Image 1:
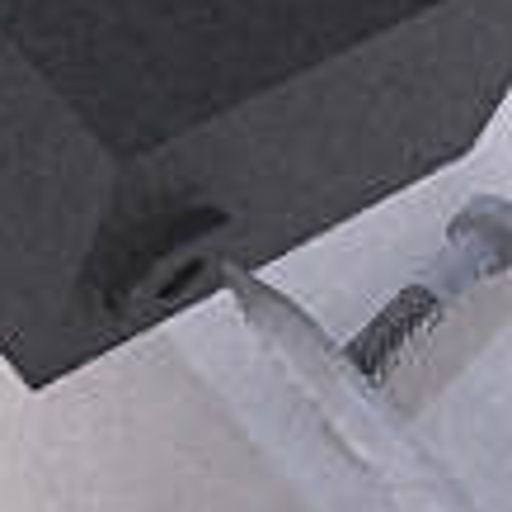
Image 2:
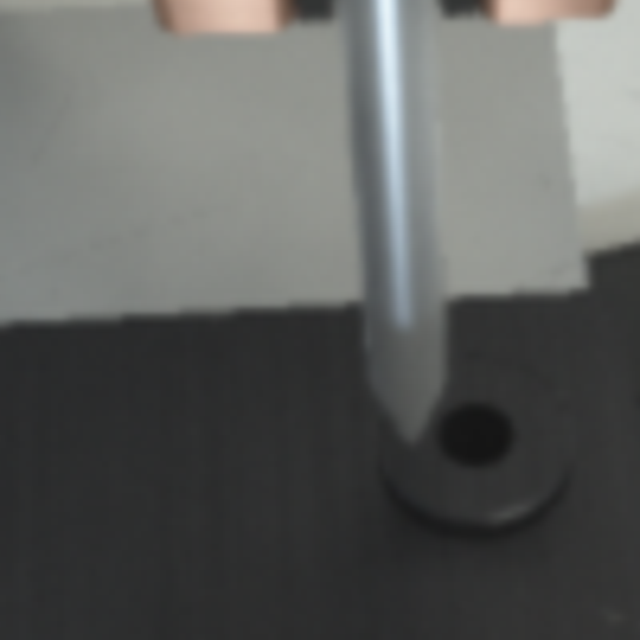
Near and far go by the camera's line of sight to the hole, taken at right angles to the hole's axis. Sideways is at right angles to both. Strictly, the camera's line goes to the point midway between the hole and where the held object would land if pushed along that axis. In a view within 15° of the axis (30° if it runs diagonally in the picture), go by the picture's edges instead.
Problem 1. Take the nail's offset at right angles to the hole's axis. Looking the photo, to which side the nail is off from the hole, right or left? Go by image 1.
Right
